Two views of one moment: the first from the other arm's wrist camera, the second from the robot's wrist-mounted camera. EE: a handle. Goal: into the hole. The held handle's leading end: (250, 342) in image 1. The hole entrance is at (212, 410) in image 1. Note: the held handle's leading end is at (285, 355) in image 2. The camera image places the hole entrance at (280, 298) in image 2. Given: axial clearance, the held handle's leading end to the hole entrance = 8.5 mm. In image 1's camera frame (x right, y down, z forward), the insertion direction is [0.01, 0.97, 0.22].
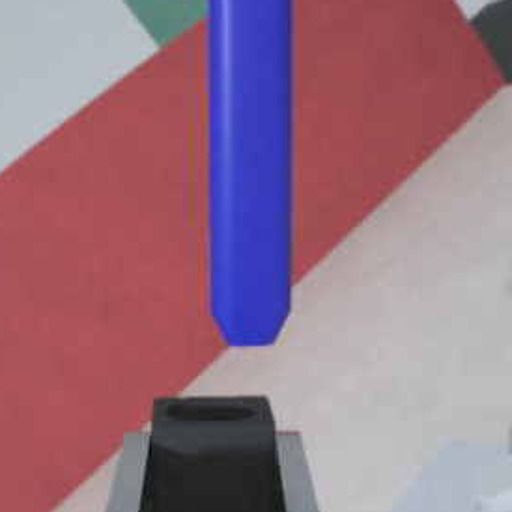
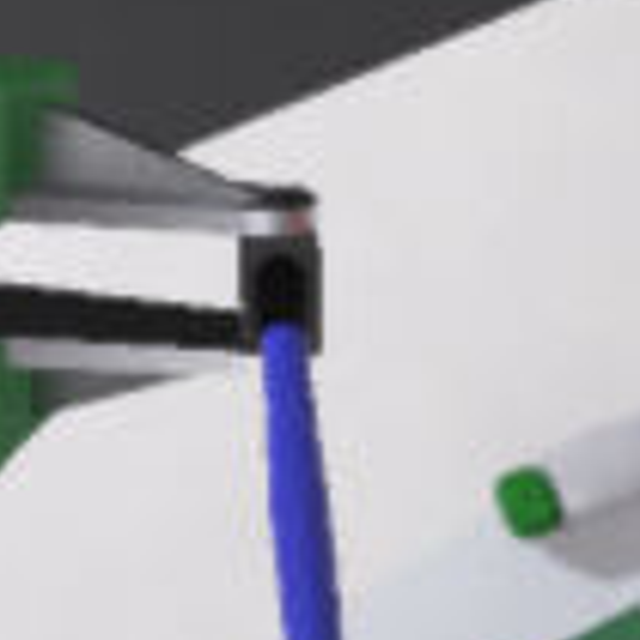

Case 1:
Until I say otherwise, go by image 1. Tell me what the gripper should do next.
Twist the handle 5° clockwise, as seen from its tail end. Move the handle 5 mm left and 1 mm to the near side. Then guide it straight in.
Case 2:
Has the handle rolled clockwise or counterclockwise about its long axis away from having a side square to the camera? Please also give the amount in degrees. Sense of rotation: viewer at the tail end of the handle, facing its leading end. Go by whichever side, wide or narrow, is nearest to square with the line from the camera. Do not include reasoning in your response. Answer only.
counterclockwise, 10°
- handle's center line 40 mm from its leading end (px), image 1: (250, 1)
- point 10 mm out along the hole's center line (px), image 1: (211, 331)
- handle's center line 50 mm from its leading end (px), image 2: (301, 516)
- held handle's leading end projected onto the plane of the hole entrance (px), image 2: (283, 335)
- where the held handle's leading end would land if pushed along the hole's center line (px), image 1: (250, 409)
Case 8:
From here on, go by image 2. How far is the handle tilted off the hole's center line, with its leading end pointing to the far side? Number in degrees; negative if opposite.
0
